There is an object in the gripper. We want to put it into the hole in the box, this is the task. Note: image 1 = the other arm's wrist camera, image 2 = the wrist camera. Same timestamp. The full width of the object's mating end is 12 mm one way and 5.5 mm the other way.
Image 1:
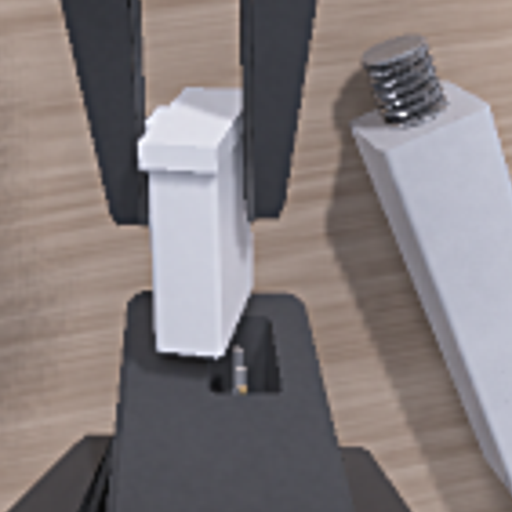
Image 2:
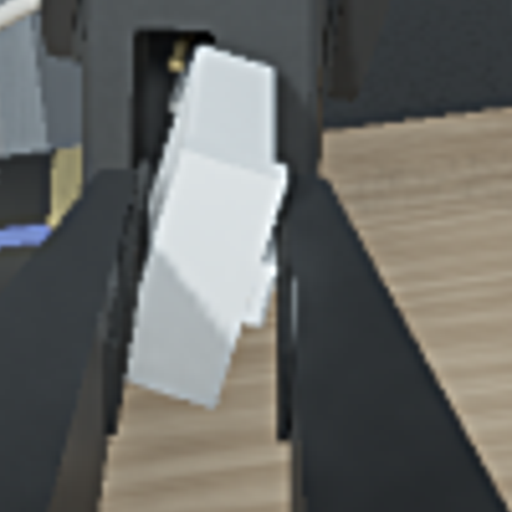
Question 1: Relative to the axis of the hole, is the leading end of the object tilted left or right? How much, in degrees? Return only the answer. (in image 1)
right, 4.0°
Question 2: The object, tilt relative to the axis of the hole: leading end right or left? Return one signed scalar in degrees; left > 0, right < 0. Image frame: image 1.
-4.0
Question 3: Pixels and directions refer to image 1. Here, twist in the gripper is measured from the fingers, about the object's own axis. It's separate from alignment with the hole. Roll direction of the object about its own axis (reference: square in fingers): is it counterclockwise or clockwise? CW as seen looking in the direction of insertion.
clockwise
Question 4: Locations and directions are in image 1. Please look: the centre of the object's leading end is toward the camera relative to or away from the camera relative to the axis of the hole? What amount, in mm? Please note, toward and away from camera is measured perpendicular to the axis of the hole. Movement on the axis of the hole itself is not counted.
toward, 0.2 mm
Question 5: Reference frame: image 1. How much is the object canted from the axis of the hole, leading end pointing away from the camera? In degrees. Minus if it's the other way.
+1.4
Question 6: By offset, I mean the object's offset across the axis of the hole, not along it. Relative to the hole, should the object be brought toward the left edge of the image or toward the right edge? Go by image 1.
It should be brought toward the right edge.
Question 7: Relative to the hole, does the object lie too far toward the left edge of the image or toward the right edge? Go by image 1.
It lies too far toward the left edge.
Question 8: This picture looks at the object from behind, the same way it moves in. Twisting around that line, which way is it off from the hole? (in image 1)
Clockwise.
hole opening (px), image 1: [241, 352]
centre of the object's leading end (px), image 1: [206, 318]
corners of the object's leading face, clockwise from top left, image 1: [193, 281], [253, 286], [222, 361], [154, 353]
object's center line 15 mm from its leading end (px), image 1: [201, 149]
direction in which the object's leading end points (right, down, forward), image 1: [0.02, 0.97, 0.23]
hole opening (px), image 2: [172, 116]
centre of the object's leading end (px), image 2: [211, 138]
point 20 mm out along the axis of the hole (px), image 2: [125, 270]
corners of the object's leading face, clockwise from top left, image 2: [198, 43], [276, 67], [224, 234], [146, 209]
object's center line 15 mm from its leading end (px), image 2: [201, 252]
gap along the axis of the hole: 3.1 mm
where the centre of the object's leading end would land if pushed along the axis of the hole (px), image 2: [216, 118]
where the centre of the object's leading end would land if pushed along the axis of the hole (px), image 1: [205, 351]
